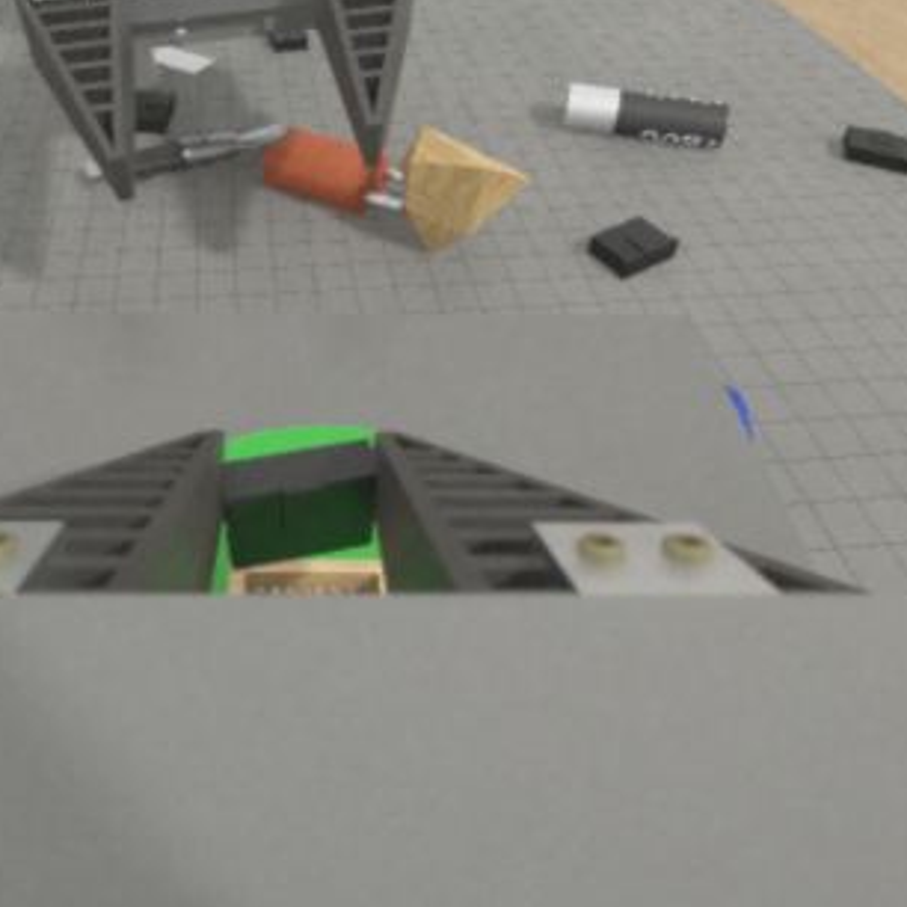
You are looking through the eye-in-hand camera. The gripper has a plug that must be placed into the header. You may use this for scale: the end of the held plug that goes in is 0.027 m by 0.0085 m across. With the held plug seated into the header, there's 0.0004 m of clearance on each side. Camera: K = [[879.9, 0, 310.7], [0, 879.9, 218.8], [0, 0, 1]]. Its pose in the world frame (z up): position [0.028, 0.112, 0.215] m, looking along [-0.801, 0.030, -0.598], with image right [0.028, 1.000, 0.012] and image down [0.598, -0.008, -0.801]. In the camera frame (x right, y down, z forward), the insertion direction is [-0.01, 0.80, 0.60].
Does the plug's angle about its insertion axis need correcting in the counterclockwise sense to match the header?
No.

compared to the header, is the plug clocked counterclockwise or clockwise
counterclockwise

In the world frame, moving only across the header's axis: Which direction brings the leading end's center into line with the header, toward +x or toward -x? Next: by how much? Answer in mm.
0.0 mm

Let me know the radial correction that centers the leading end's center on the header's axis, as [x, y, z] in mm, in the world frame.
[0.0, 2.6, 0.0]

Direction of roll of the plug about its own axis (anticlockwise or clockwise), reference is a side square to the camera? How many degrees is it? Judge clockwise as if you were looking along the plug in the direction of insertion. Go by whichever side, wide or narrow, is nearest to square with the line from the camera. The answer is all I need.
Anticlockwise, 13 deg

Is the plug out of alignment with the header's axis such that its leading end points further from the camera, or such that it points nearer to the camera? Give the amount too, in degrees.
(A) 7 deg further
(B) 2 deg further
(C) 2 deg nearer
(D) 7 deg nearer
D

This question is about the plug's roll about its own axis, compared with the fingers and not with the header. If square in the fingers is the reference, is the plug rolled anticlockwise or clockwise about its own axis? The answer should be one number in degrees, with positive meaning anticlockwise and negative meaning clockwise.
13

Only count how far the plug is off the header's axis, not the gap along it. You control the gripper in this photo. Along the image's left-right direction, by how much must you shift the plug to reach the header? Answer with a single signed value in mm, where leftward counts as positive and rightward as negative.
-2.6 mm

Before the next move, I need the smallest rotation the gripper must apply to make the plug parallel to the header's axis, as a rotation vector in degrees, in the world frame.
[0, 7, 0]

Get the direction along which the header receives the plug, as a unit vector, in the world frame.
[0.00, 0.00, -1.00]

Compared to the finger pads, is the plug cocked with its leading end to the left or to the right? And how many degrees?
0 deg

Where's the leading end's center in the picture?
x=298, y=541

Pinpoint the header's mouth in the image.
x=311, y=592

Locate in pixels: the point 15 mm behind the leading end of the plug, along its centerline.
x=299, y=484

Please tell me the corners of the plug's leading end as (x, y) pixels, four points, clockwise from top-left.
x=224, y=536, x=361, y=511, x=373, y=545, x=231, y=573

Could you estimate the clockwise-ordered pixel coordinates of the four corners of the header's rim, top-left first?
x=243, y=571, x=378, y=571, x=382, y=615, x=241, y=614

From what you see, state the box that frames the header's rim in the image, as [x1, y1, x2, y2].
[241, 571, 382, 615]

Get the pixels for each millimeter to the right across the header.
5.0

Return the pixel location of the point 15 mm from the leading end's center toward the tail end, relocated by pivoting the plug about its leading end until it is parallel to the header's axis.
x=299, y=492

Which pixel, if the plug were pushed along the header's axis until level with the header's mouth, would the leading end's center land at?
x=298, y=593
